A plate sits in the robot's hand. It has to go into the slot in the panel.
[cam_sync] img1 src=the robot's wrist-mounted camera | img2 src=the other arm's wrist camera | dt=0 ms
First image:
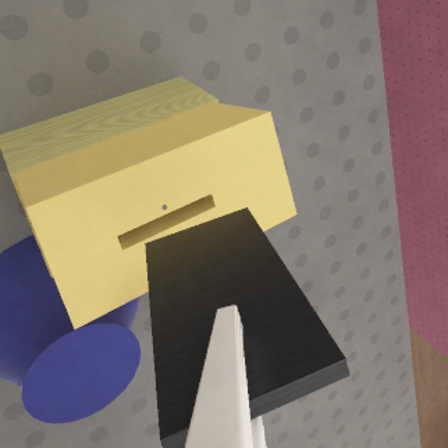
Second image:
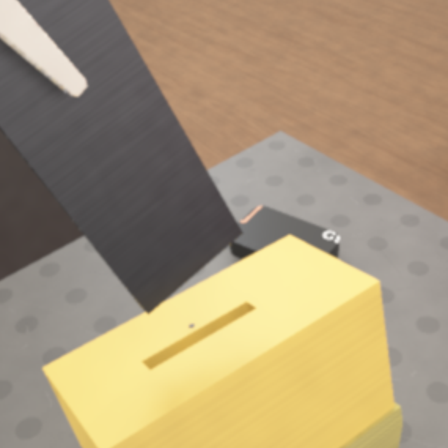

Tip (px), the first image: (198, 229)
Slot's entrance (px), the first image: (168, 220)
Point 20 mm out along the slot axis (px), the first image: (188, 236)
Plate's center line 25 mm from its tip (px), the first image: (210, 262)
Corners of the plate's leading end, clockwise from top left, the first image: (144, 243), (247, 206), (250, 217), (148, 253)
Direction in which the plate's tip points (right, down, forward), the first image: [-0.27, -0.17, 0.95]
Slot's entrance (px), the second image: (200, 334)
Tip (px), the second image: (194, 271)
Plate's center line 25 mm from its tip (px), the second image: (150, 206)
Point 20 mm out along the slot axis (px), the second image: (183, 279)
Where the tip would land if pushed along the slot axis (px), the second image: (210, 326)
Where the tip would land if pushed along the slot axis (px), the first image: (178, 214)

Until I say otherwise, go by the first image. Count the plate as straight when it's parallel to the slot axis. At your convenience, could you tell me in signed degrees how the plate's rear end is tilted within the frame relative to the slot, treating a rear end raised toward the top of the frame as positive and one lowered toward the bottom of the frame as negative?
-4°

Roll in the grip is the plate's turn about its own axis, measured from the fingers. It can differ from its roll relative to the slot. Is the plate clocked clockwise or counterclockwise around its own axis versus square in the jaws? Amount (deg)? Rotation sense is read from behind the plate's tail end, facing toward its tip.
0°

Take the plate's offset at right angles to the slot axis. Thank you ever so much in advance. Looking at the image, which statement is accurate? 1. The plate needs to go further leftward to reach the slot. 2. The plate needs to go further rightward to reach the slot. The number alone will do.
1

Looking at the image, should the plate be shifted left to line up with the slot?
Yes

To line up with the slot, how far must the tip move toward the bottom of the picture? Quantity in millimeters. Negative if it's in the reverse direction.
1.9

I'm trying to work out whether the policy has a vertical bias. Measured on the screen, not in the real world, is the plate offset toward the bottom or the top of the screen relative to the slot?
Top

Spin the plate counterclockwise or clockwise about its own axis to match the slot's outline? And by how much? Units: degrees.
0°
